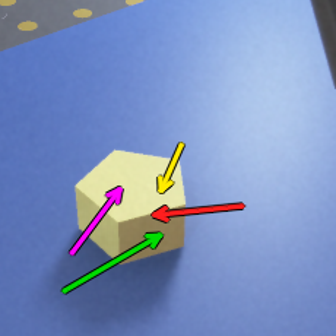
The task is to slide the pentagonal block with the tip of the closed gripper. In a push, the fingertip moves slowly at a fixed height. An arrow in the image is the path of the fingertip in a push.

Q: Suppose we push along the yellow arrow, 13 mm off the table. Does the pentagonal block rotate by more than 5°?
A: Yes
